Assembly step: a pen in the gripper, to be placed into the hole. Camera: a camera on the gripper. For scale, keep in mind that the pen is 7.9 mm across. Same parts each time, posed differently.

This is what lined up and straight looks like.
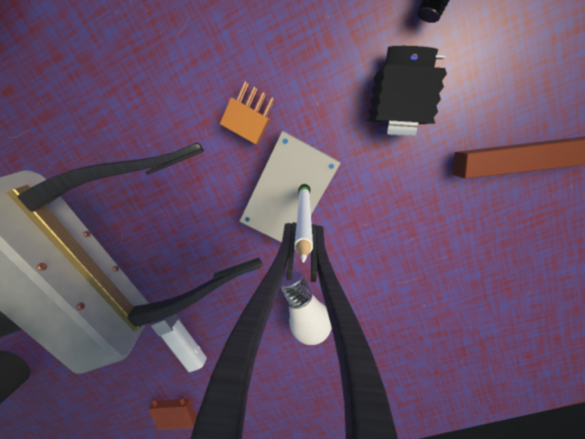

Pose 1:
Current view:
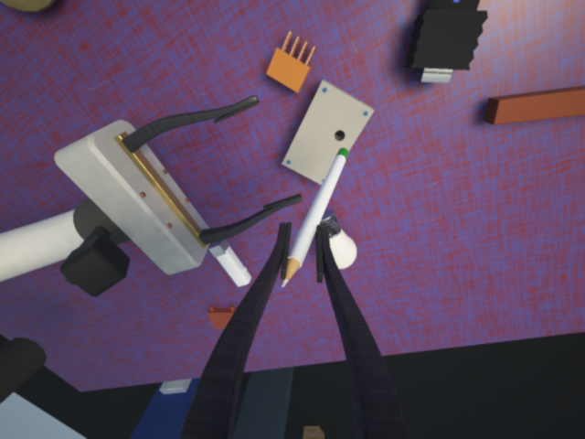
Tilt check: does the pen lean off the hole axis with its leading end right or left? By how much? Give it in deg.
right, 11°
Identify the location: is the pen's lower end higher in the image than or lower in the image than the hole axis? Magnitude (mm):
higher, 1 mm
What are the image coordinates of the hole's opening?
x=339, y=135

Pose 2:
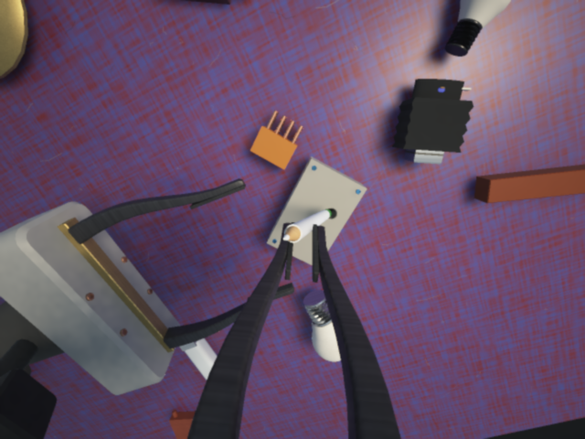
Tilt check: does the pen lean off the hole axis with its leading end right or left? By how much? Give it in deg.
right, 8°
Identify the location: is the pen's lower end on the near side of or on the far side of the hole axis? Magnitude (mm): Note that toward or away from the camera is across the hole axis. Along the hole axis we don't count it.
near side, 3 mm
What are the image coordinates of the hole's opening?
x=330, y=213

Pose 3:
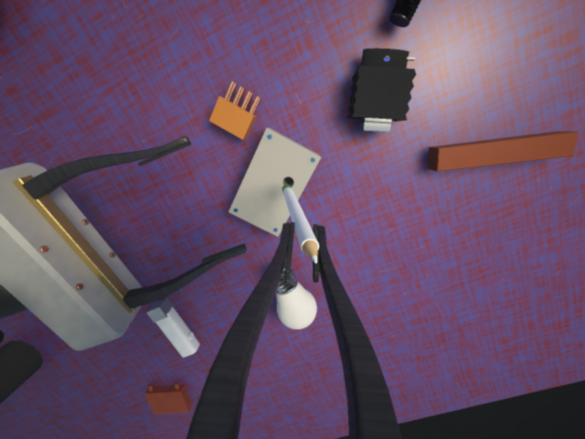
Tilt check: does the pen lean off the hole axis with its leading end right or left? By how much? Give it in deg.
left, 9°
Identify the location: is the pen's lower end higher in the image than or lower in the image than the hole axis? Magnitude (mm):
lower, 2 mm
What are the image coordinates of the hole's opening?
x=288, y=182

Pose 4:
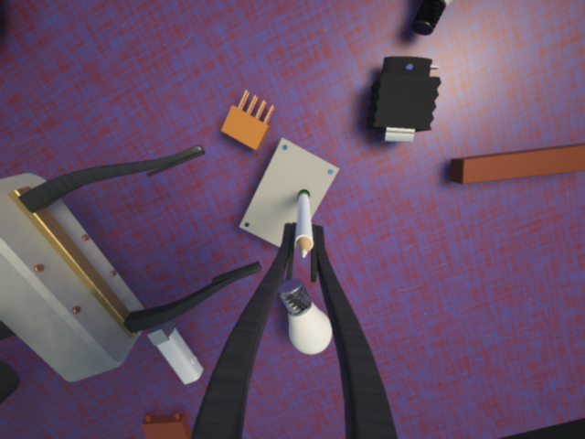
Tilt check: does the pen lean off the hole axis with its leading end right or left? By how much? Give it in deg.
0°
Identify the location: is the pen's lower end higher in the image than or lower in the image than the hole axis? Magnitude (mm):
0 mm
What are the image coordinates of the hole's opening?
x=303, y=195

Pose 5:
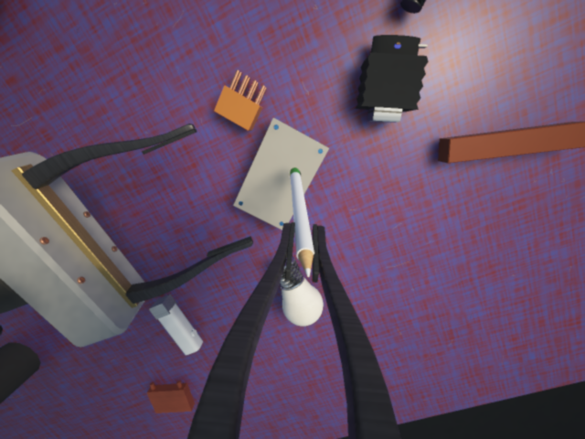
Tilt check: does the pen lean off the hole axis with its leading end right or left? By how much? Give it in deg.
left, 5°
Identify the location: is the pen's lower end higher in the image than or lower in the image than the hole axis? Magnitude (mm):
higher, 5 mm
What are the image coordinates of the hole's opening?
x=294, y=174

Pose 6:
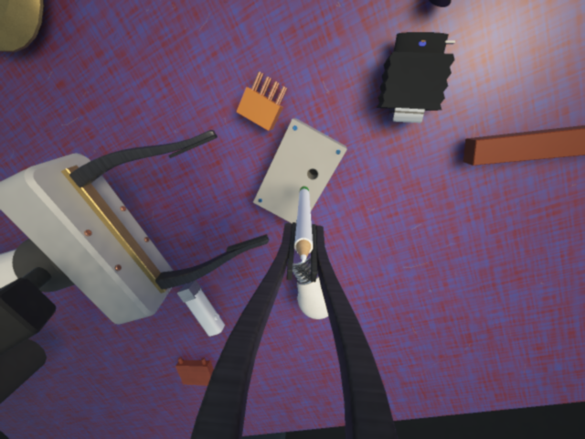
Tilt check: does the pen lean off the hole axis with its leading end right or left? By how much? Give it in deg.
left, 6°
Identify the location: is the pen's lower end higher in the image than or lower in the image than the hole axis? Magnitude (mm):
lower, 9 mm
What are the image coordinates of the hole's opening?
x=312, y=174

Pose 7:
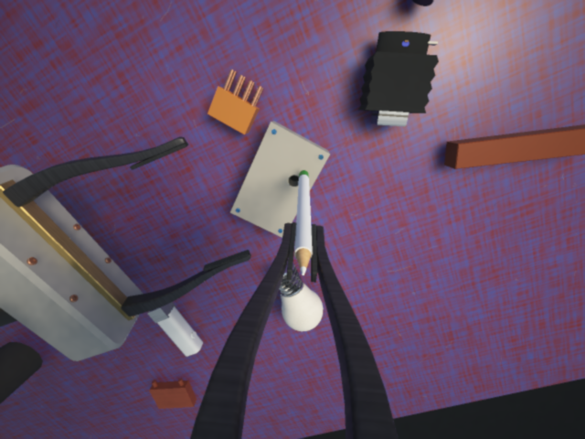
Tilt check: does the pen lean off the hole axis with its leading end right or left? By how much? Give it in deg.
0°
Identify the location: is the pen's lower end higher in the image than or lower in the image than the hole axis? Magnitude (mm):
higher, 7 mm
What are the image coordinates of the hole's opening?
x=294, y=181
